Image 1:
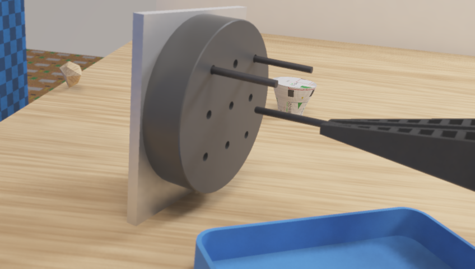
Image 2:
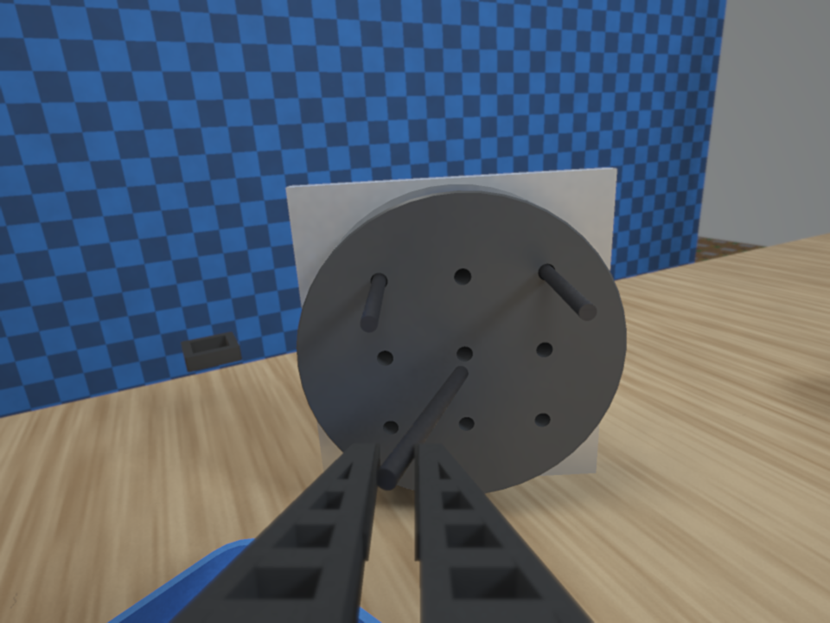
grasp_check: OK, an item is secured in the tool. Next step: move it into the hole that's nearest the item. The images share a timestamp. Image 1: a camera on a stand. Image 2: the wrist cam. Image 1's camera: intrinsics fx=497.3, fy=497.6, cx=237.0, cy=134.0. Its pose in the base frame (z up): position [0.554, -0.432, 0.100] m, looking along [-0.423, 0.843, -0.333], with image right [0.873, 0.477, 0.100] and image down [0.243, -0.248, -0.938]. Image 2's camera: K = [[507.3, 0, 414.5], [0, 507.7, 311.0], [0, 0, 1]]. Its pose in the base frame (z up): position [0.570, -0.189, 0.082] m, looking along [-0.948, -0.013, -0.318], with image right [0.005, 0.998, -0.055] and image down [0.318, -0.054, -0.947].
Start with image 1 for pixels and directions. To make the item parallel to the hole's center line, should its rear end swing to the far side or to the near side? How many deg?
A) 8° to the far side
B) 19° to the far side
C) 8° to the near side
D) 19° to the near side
B

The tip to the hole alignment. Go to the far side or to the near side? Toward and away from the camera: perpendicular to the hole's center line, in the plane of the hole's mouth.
far side

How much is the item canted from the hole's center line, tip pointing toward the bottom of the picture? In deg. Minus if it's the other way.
1
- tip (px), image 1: (256, 109)
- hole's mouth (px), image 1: (231, 105)
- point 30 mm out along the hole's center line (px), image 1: (276, 117)
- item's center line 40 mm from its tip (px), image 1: (311, 121)
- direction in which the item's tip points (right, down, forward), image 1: [-0.69, -0.19, 0.70]
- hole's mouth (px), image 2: (464, 354)
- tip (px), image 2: (461, 372)
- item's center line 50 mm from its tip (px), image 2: (404, 453)
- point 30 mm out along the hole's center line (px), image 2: (475, 398)
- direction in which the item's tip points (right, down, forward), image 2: [0.31, -0.20, 0.93]
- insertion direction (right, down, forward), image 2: [0.00, -0.32, 0.95]
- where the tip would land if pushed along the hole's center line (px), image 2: (455, 347)
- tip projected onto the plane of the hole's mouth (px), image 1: (229, 102)

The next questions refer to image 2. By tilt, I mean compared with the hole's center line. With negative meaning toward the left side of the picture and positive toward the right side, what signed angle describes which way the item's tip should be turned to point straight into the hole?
-16°

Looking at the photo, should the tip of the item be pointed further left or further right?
It should be pointed further left.
